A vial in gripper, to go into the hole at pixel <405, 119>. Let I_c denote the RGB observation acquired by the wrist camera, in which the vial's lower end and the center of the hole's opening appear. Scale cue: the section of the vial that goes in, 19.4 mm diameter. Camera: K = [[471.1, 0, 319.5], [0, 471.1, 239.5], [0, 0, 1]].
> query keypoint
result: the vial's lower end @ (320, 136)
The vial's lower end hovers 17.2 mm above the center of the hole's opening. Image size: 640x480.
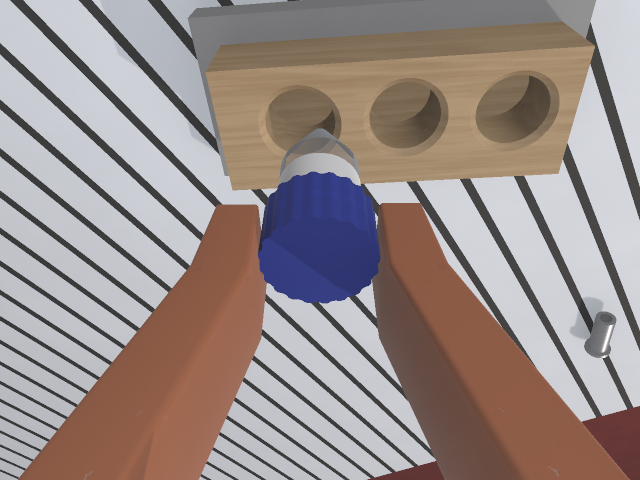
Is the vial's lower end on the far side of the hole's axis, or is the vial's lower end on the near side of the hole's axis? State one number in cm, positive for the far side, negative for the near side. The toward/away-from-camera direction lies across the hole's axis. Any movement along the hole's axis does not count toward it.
-0.73
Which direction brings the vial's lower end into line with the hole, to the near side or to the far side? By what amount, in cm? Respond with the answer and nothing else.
0.73 cm to the far side
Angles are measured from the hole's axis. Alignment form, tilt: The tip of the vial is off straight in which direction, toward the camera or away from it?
The tip is off straight by 3° toward the camera.
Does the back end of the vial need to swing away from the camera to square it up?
No
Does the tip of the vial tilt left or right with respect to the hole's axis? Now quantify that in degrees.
0°
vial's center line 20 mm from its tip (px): (319, 177)
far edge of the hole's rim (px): (407, 151)
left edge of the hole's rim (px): (369, 124)
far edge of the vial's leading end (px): (321, 143)
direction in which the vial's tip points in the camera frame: [0.00, -0.67, 0.74]
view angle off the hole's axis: 27°
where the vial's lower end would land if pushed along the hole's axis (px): (321, 109)
